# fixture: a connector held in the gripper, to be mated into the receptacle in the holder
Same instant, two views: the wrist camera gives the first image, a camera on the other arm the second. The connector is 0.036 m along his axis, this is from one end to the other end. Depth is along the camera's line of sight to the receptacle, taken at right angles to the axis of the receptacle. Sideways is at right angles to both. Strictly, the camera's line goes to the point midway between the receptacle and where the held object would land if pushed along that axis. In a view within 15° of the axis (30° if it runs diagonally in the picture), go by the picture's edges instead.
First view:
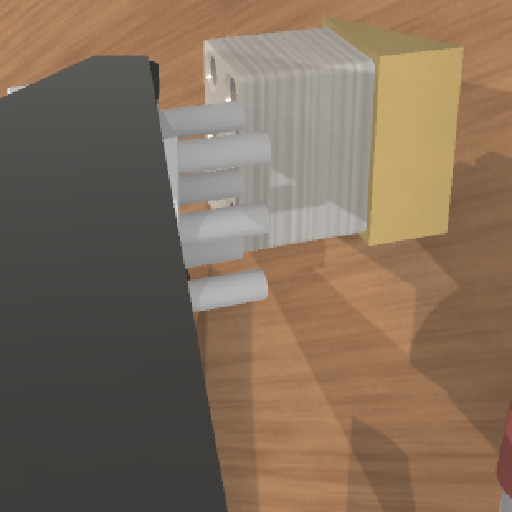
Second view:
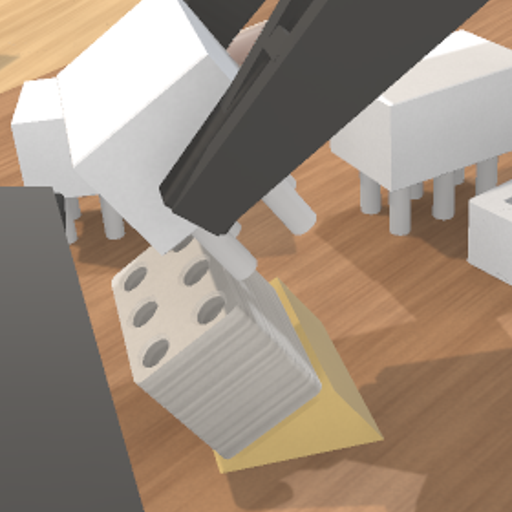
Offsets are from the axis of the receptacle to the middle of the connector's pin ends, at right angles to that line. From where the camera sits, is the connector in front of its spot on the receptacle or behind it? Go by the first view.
in front

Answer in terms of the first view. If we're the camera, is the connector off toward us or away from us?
toward us

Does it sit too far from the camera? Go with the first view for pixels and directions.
No.

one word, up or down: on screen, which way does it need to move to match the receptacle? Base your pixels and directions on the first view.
up

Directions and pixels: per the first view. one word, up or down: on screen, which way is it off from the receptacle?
down
